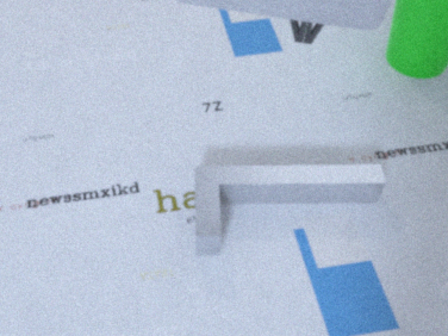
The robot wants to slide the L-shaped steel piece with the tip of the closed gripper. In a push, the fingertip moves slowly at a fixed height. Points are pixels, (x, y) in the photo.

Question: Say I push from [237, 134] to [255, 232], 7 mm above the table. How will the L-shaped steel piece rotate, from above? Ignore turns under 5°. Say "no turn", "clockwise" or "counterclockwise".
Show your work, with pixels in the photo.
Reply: In the photo, it goes mostly down.
The center of mass is at [267, 192].
The push's line passes left of the center of mass.
Pushing down, left of the center of mass, turns it counterclockwise.
Answer: counterclockwise
